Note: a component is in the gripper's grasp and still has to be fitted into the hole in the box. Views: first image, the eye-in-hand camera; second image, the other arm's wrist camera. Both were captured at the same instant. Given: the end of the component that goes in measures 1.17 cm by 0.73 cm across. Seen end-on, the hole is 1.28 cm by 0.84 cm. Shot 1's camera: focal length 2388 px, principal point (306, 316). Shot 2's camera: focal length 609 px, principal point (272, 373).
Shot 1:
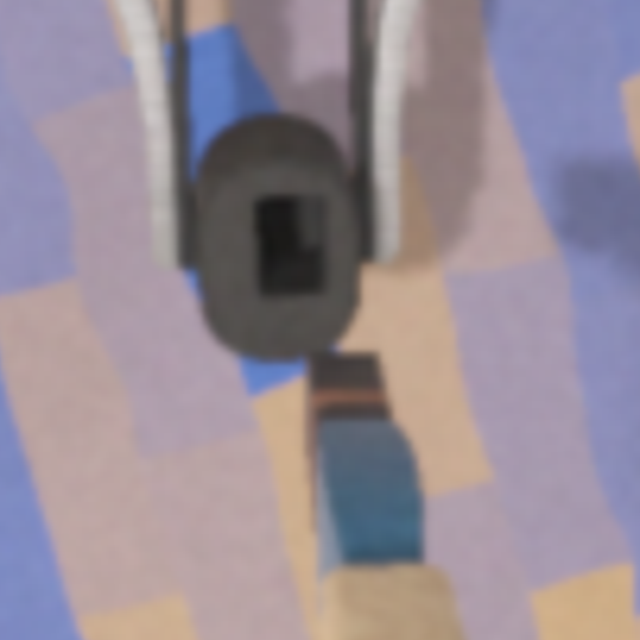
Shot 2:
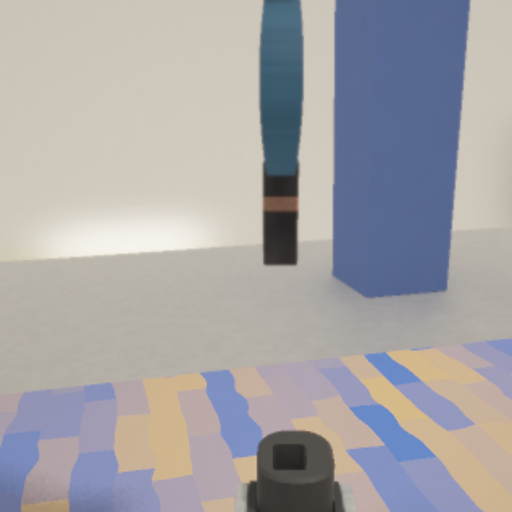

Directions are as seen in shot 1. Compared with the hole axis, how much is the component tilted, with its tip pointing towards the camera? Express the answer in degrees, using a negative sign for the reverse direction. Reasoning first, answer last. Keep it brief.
If it were straight, the component would be seen about 24° from end-on
It's seen about 23° from end-on
Its back end leans 24 - 23 = 1° towards the camera, so its tip points away from the camera
Final answer: -1
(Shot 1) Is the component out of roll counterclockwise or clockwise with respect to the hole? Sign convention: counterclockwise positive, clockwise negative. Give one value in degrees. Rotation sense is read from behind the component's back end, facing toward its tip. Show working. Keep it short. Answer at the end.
Across its tip, its midline runs from (306, 404) to (376, 403)
Matched to the hole, that would run from (306, 405) to (376, 402)
So it's rolled about 1° clockwise
Final answer: -1
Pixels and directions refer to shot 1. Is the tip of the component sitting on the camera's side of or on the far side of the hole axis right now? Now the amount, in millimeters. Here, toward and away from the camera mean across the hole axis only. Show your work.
Shot 1: tip at (341, 404), hole at (291, 246)
Shot 2: tip at (280, 259), hole at (289, 456)
Let g be the gap along the axis, d the offset away from shot 1's camera, and s the offset to the right in shot 1
s ≈ 3.0 mm
In shot 1 it looks 16.1 mm out along the axis: 0.34 g + 0.94 d - 0.01 s = 16.1
In shot 2 it looks 42.6 mm out along the axis: 0.87 g + 0.49 d - 0.07 s = 42.6
Solving: g = 49.7 mm, d = -0.8 mm
Final answer: Camera's side, 0.8 mm
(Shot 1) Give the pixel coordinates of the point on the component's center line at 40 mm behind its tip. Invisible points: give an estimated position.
(374, 585)
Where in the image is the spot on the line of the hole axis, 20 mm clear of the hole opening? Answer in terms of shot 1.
(299, 306)
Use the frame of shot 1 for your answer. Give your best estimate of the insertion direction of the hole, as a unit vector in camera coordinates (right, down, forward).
[-0.05, -0.36, 0.93]
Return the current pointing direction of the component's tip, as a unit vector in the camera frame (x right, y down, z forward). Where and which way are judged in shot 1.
[-0.05, -0.34, 0.94]
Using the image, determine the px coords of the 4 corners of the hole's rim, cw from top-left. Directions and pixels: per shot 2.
(273, 444), (305, 444), (307, 470), (272, 470)
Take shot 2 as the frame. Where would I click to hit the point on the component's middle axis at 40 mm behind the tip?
(282, 52)
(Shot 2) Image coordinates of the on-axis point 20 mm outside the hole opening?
(291, 383)
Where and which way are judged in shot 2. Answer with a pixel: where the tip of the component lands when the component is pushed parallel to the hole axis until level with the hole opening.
(278, 458)
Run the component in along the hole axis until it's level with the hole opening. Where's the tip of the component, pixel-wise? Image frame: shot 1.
(315, 237)
